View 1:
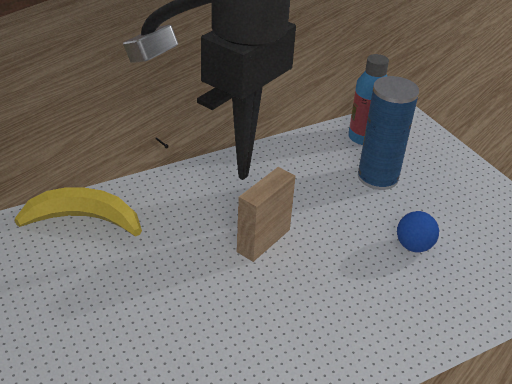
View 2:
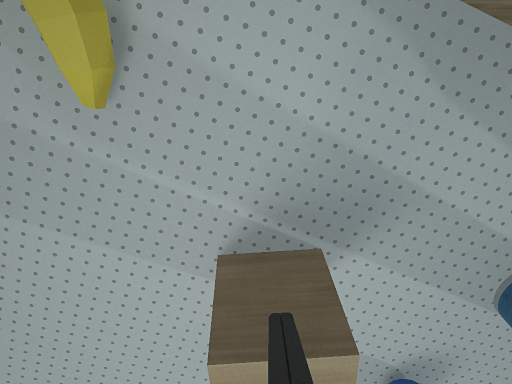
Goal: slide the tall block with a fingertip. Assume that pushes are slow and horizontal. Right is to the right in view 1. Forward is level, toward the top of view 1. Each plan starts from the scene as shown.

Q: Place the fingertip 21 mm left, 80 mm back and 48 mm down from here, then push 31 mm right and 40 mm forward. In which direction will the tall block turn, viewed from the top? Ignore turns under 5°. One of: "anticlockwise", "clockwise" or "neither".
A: neither

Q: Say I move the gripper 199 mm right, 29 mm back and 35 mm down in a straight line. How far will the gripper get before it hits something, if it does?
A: About 21 mm

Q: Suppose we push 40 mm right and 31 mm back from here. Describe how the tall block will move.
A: It starts to tip over.

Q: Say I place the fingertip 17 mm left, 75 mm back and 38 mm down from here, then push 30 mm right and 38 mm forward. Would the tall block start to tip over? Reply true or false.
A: false

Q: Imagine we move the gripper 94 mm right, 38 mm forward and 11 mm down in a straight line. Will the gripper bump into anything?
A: Yes

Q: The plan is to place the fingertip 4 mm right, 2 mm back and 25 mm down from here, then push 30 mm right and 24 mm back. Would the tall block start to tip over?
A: Yes

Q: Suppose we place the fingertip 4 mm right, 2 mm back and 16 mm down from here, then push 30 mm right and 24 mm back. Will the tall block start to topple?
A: Yes
